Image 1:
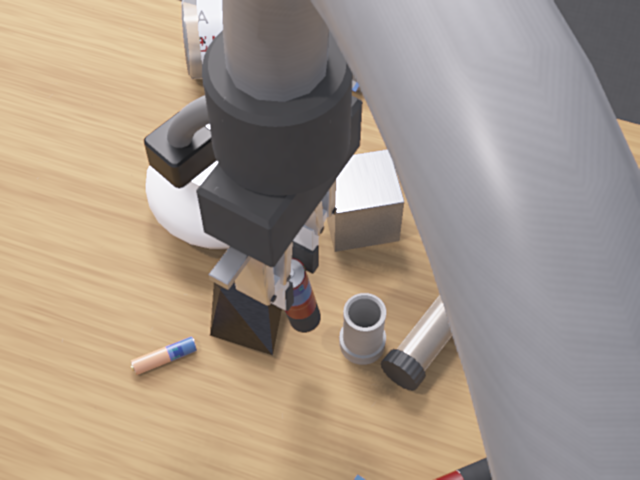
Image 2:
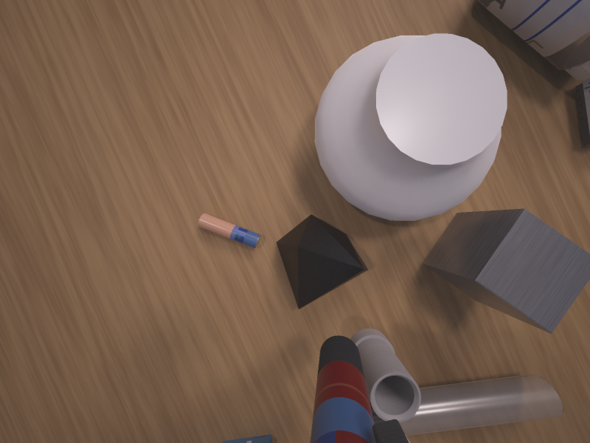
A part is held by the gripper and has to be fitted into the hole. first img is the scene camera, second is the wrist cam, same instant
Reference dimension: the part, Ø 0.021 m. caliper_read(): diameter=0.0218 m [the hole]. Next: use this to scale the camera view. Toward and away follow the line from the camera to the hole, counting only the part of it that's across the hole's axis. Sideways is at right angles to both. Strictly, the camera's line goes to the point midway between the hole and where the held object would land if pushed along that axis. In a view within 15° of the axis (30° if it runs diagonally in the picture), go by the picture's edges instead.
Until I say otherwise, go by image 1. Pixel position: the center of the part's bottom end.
[305, 317]

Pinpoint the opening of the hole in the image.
[364, 311]

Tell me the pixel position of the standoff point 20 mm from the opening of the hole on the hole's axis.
[365, 297]

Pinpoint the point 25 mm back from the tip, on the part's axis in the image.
[299, 303]

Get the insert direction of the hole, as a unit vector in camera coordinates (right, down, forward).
[0.00, 0.52, 0.85]

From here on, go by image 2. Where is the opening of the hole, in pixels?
[395, 397]

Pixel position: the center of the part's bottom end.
[339, 355]

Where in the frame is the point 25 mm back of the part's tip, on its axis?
[341, 386]

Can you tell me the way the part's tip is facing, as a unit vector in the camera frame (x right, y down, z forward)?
[0.15, 0.03, 0.99]

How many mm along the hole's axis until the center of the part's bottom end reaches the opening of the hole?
1.6 mm

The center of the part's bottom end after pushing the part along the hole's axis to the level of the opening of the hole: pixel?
[339, 353]

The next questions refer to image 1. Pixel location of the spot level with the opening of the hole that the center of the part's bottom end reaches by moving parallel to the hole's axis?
[305, 319]

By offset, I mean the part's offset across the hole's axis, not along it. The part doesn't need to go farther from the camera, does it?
Yes, it does.

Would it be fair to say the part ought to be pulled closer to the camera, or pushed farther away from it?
pushed

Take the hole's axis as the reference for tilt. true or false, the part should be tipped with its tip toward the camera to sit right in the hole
true

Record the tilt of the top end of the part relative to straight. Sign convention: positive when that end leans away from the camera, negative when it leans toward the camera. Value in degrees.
-6°

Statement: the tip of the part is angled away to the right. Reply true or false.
true

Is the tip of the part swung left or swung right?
It's swung right.

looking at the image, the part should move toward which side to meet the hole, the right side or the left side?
the right side

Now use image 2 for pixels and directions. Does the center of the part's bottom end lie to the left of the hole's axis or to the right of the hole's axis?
left

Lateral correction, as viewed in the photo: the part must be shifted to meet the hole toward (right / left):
Right
